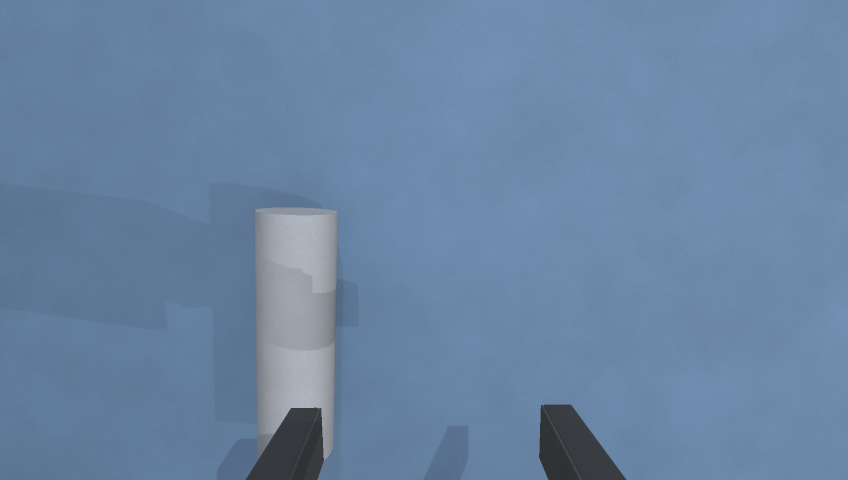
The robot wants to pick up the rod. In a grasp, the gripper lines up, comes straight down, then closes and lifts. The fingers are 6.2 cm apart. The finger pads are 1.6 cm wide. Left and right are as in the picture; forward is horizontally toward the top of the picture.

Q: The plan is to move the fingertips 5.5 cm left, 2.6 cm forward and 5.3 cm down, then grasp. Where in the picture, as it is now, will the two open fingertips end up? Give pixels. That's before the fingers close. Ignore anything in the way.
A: [210, 295] and [367, 293]

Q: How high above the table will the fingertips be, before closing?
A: 1.7 cm

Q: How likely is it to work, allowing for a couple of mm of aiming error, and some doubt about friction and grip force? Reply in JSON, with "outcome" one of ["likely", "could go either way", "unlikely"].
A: {"outcome": "likely"}
